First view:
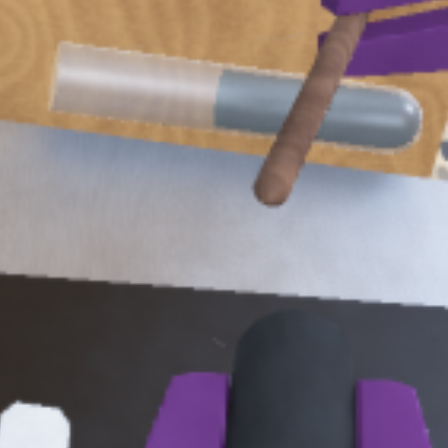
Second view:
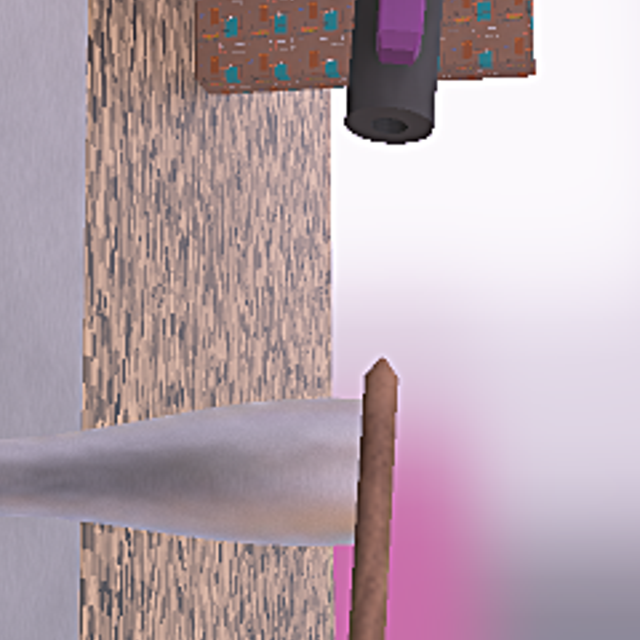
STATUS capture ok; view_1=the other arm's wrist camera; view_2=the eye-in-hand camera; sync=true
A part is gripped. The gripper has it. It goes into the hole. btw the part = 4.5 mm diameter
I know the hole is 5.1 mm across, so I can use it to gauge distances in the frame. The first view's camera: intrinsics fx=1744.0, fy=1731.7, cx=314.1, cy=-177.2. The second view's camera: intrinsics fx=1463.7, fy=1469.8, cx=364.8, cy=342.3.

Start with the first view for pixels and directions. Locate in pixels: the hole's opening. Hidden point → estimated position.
[293, 362]
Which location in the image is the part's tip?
[266, 200]
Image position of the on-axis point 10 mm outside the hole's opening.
[296, 310]
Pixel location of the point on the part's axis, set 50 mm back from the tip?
[342, 39]
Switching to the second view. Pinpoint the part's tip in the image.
[382, 359]
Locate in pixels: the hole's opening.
[389, 126]
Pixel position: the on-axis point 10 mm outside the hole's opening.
[383, 195]
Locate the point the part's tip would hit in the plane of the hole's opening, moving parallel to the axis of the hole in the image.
[400, 139]
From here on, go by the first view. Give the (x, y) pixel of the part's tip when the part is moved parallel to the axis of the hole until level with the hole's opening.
[253, 346]
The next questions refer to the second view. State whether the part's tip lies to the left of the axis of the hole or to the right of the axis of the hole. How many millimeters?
Right, 1.7 mm
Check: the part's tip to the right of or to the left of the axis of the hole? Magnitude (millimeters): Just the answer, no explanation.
Right, 1.7 mm
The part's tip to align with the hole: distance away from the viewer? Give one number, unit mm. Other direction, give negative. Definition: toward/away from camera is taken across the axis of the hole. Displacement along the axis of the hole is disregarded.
-4.2
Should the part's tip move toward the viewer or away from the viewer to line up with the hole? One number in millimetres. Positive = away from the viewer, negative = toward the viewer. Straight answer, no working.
-4.2
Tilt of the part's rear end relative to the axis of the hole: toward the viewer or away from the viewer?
Toward
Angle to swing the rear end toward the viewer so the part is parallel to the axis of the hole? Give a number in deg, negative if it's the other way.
-10
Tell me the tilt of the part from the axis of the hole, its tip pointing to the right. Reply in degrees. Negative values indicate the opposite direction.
-1
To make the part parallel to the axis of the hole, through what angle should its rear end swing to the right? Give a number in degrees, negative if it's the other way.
-1
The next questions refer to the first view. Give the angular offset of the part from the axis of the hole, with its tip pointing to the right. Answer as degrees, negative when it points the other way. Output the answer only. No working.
-10
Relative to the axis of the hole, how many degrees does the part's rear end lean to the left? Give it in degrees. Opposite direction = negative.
-10
